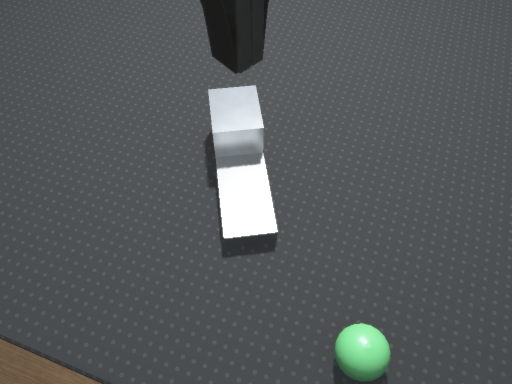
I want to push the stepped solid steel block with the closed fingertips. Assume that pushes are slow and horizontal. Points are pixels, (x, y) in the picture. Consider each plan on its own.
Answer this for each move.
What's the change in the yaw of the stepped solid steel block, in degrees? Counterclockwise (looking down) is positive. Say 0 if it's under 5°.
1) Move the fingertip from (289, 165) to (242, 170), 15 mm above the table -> -27
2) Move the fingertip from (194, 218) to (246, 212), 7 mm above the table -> 21
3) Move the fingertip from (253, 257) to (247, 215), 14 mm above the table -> 0
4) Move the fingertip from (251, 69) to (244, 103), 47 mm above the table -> 0
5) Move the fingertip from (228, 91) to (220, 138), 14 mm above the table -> 18
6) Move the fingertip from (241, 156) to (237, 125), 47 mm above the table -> 0
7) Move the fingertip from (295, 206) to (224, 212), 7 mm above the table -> -34
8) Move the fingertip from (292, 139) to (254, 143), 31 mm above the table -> 0
